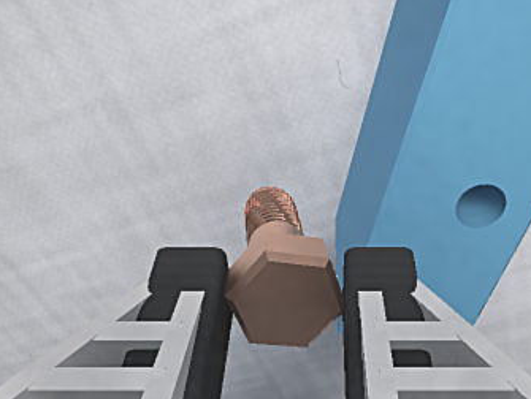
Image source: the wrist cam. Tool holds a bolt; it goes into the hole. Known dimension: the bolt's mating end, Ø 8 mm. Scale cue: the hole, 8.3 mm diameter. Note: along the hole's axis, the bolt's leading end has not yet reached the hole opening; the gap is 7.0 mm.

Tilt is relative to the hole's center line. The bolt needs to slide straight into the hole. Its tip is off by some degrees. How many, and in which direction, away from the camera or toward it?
6 degrees, away from the camera.
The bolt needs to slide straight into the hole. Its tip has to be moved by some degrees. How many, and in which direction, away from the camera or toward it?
6 degrees, toward the camera.
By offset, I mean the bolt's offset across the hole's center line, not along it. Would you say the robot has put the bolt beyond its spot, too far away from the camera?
No
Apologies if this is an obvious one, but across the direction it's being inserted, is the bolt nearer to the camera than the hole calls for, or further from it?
nearer
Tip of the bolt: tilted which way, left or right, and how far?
10° to the left
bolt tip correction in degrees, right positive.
10
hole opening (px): (480, 206)
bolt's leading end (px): (270, 210)
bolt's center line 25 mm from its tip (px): (286, 296)
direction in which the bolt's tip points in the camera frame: [-0.15, -0.57, 0.81]
